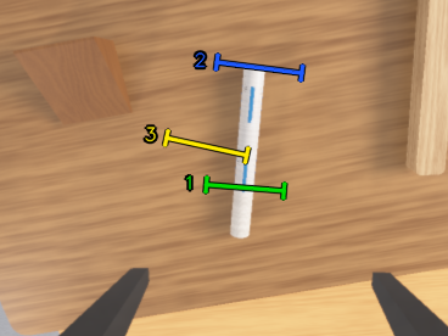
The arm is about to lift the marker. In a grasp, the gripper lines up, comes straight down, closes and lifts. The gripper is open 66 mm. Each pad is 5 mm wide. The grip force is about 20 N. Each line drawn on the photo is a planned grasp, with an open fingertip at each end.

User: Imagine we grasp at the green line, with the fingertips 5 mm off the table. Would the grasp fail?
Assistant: No
